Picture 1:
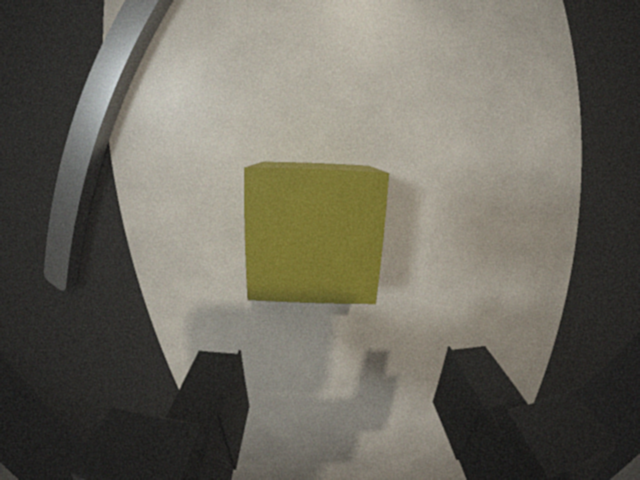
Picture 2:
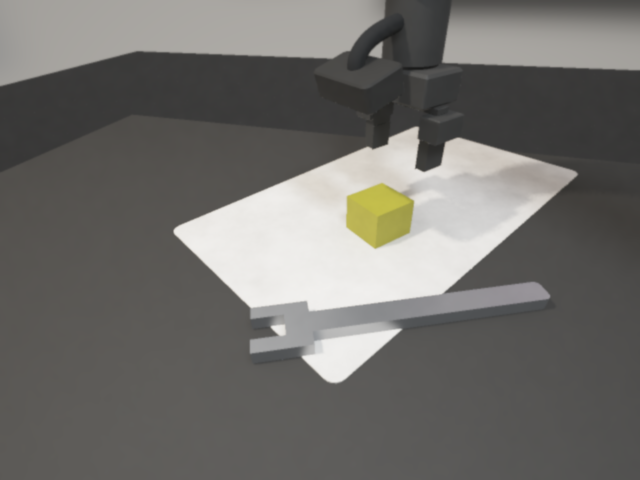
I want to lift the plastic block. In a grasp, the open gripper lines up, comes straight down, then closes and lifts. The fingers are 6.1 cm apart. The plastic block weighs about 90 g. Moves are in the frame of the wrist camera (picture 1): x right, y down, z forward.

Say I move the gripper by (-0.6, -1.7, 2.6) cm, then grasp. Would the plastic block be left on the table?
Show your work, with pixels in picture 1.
Open fingertips: (243, 309) and (404, 310)
Their height above the table: 4.4 cm
Way in: clear.
Between the pads: nothing. They close 0.4 cm short of it.
Answer: Yes

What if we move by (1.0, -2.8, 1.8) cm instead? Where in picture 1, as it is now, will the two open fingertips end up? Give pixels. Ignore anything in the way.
(283, 284) and (452, 283)

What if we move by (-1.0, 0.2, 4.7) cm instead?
(247, 339) and (383, 339)
